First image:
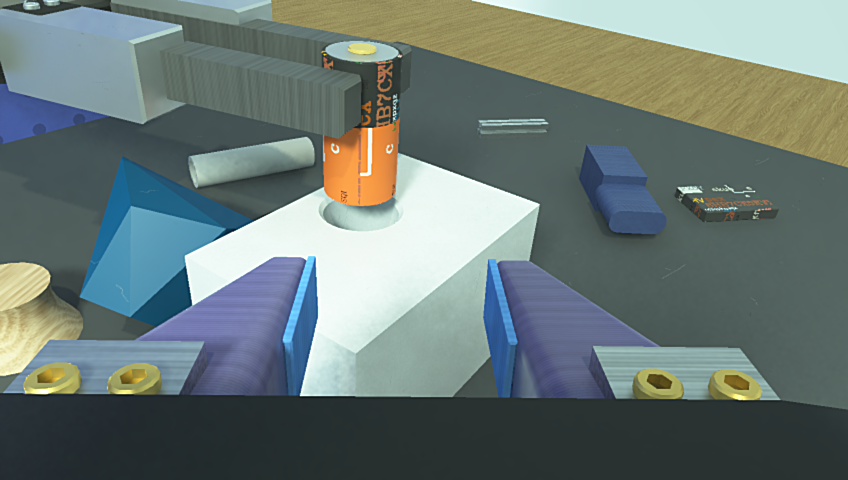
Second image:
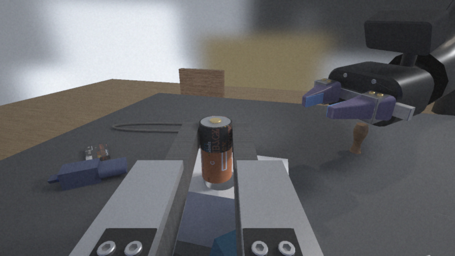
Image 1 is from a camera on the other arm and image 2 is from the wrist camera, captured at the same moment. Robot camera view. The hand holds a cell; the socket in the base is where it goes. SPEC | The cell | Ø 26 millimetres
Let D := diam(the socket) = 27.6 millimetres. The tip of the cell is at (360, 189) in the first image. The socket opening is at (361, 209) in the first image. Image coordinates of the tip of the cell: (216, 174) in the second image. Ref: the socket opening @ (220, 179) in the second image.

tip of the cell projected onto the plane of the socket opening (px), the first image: (359, 204)

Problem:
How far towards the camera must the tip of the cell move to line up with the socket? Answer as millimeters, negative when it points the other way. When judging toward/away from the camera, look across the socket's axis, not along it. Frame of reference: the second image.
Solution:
-1.8

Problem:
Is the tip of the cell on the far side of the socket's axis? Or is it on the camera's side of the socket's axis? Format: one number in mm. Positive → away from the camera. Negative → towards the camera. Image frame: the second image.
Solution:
-1.8
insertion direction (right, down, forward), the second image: [0.00, 0.92, 0.40]
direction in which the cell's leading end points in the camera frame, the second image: [0.00, 0.92, 0.40]
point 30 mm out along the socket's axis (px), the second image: (219, 149)
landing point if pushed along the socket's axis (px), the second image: (217, 180)
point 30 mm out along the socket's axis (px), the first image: (362, 132)
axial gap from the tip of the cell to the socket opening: 6.4 mm
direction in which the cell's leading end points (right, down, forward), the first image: [-0.07, 0.85, 0.53]
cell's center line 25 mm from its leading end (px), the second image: (216, 149)

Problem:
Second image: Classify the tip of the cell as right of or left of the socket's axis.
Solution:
left
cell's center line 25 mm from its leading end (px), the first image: (361, 124)
